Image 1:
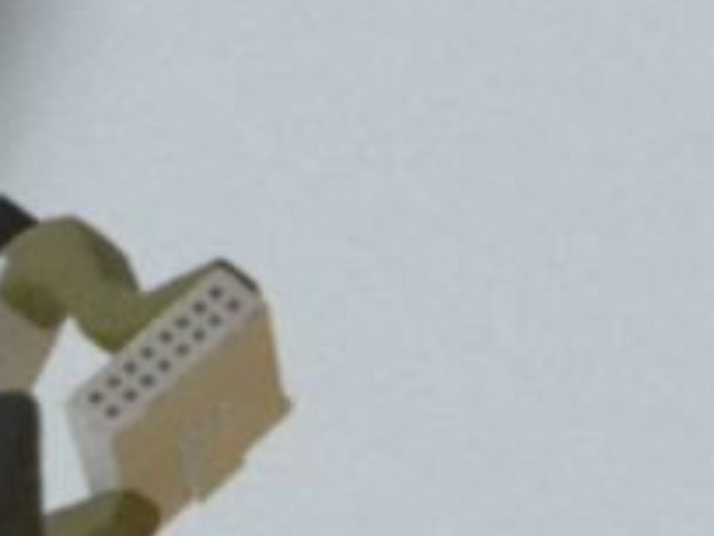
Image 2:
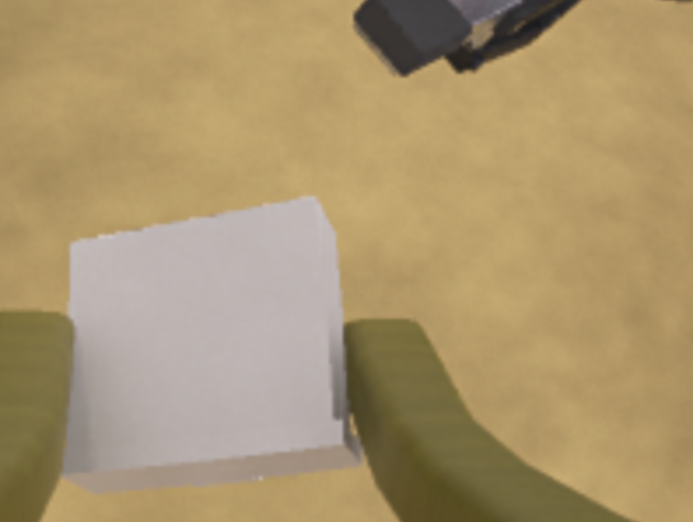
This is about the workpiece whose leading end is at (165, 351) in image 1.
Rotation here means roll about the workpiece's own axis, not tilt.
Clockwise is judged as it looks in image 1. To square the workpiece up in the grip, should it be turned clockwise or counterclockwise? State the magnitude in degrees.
counterclockwise, 24°
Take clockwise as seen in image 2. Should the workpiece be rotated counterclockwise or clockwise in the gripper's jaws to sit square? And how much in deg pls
clockwise, 24°
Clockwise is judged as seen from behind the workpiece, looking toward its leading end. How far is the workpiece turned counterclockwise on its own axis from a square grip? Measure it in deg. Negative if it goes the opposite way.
24
